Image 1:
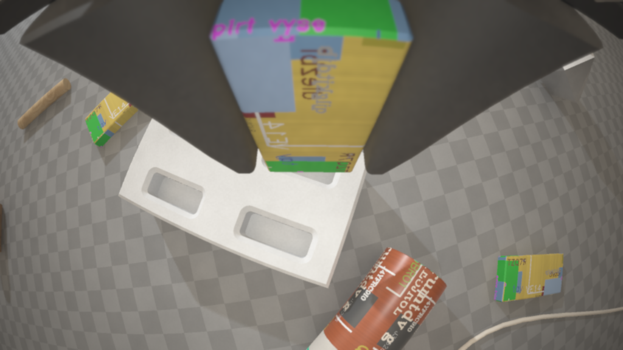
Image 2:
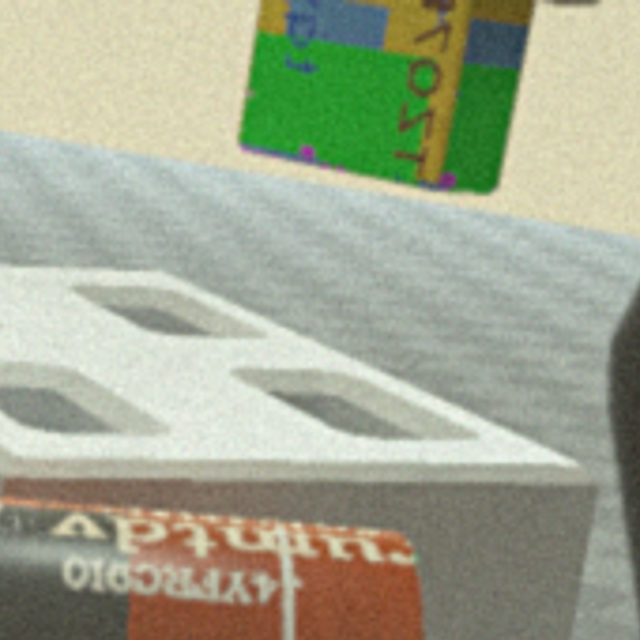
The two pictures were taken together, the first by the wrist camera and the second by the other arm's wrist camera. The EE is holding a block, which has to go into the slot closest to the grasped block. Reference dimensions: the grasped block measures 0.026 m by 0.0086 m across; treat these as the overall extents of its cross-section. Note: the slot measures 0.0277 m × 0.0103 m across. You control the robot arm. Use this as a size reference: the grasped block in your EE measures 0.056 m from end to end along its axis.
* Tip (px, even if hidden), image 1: (310, 159)
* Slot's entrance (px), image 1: (302, 161)
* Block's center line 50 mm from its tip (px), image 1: (311, 41)
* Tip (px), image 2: (362, 172)
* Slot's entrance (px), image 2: (348, 402)
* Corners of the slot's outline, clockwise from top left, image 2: (241, 371), (335, 373), (466, 436), (363, 434)
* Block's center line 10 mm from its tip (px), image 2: (383, 56)
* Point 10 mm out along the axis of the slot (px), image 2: (364, 296)
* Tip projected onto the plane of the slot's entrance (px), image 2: (328, 413)
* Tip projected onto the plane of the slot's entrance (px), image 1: (310, 176)

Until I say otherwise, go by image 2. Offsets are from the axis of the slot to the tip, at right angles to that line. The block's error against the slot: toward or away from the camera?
Toward

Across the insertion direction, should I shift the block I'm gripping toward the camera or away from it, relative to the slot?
I should shift it away from the camera.

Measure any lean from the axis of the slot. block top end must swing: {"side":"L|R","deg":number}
{"side":"L","deg":2.2}

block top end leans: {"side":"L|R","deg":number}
{"side":"R","deg":2.2}

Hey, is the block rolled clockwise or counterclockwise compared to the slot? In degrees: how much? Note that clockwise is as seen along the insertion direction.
Counterclockwise, 19.0°

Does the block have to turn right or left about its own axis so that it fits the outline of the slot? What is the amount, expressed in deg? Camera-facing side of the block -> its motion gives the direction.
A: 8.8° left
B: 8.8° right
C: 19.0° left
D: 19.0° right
C

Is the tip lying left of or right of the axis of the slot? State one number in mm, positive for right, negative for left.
-1.8

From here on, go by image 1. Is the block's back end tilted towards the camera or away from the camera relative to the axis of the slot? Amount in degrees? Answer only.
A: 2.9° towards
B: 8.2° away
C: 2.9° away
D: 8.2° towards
C
